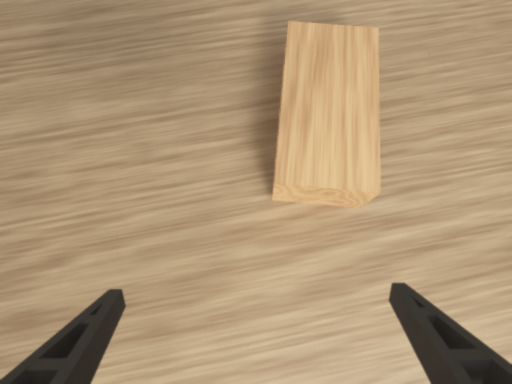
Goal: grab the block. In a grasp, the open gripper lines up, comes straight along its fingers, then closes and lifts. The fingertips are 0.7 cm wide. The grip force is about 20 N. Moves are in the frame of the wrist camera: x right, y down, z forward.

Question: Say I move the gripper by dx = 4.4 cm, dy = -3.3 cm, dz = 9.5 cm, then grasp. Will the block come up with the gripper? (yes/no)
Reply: yes

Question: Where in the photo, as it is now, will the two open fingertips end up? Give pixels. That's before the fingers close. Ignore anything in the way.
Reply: (264, 188) and (396, 186)

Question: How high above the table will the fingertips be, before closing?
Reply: 1.9 cm

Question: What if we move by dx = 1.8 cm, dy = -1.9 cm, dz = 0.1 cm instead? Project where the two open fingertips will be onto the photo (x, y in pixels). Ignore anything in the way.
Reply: (186, 231) and (448, 226)

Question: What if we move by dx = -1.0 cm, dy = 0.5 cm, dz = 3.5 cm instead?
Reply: (136, 281) and (330, 277)

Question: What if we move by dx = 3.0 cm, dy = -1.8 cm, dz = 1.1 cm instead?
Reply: (228, 231) and (466, 226)

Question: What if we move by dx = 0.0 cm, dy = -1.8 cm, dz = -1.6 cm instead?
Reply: (97, 244) and (417, 237)

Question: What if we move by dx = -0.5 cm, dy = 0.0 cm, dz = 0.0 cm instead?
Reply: (108, 297) and (374, 291)

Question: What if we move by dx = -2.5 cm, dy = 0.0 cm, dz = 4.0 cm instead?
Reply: (103, 266) and (290, 262)

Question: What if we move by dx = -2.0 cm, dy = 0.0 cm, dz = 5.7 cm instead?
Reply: (131, 258) and (297, 254)

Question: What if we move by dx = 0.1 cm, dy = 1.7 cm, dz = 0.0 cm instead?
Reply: (128, 353) and (394, 347)
